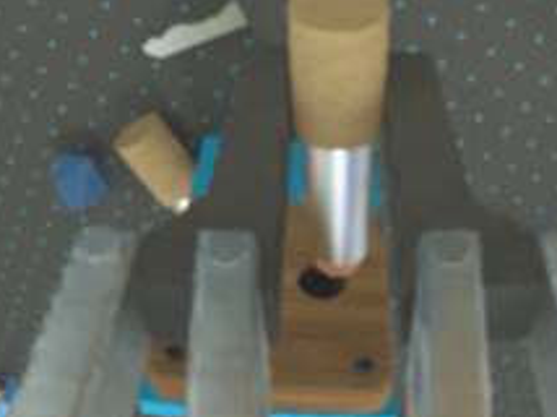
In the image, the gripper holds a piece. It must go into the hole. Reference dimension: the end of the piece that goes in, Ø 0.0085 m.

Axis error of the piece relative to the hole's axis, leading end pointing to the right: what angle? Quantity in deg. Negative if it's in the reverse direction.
4
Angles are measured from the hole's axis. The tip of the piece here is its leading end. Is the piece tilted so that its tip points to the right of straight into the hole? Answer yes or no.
yes
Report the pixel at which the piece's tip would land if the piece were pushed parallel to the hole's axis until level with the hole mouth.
x=335, y=292
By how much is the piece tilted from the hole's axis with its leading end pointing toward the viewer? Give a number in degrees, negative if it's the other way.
-6
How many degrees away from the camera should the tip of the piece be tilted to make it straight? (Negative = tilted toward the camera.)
-6°
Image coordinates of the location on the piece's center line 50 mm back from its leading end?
x=338, y=50
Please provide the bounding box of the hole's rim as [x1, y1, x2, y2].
[298, 265, 344, 298]
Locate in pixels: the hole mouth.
x=321, y=281
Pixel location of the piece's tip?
x=338, y=260
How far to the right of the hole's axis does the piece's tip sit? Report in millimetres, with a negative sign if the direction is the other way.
2.9
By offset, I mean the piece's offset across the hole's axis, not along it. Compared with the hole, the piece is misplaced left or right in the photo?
Right
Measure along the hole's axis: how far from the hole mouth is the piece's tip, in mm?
9.3 mm
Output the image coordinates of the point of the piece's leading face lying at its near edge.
x=337, y=276
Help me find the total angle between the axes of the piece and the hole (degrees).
7 degrees
